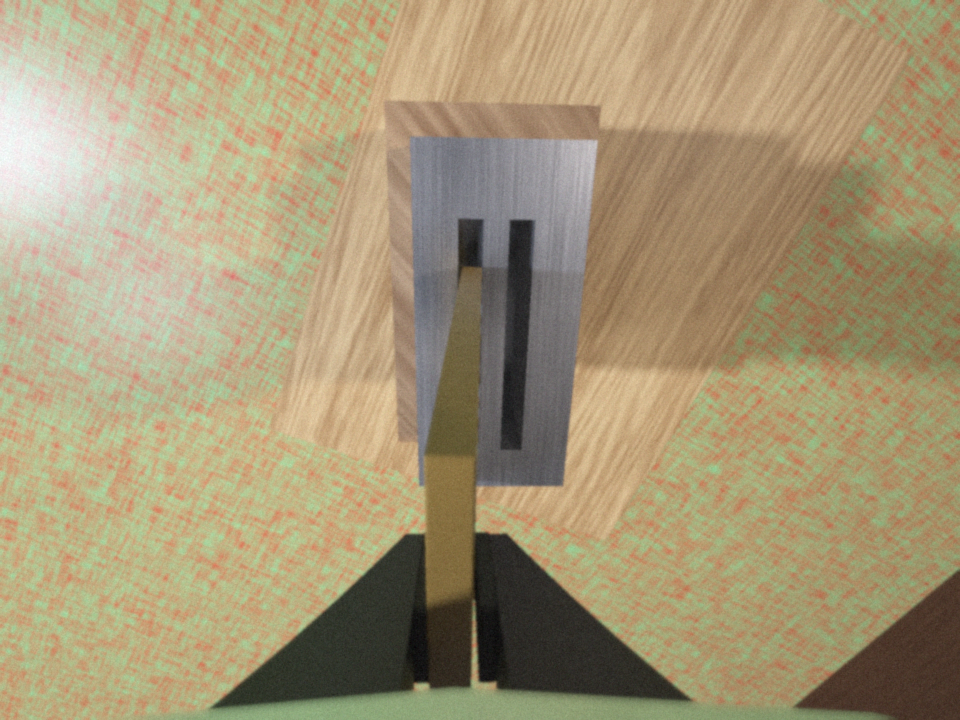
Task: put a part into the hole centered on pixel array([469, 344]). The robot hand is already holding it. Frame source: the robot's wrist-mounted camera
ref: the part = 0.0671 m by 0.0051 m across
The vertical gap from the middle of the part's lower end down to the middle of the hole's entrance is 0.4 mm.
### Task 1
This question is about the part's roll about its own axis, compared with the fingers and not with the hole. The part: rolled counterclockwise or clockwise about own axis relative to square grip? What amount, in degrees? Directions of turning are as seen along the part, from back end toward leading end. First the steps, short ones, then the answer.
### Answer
Across its leading end, its midline runs from (461, 382) to (479, 382)
Square in the fingers, that would run from (461, 382) to (479, 382)
So it's rolled about 0°
So: 0 deg
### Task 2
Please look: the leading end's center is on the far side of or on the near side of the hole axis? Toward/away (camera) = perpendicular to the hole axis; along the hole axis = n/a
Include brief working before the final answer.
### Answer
Leading end at (470, 382), hole at (469, 344)
Gap along the axis ≈ 0.4 mm
Pushed straight in, it lands at (470, 381)
Its miss has a component of 37.3 px to the far side
Scale that way ≈ 3.24 px/mm
Offset = 37.3 / 3.24 = 11.5 mm
So: Far side
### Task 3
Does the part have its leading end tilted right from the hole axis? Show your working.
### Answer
Leading end at (470, 382)
50 mm back along its center line: (463, 483)
If it were straight, that would be at (475, 483)
The difference has a component of 11.9 px left
At about 5.0 px/mm, that's 11.9 / 5.0 = 2.4 mm
Its back end leans asin(2.4 / 50) = 3° that way, so its leading end points right
So: Yes
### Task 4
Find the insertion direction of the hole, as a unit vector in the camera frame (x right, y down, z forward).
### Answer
[-0.03, -0.37, 0.93]
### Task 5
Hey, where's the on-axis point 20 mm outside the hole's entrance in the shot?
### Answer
(470, 371)
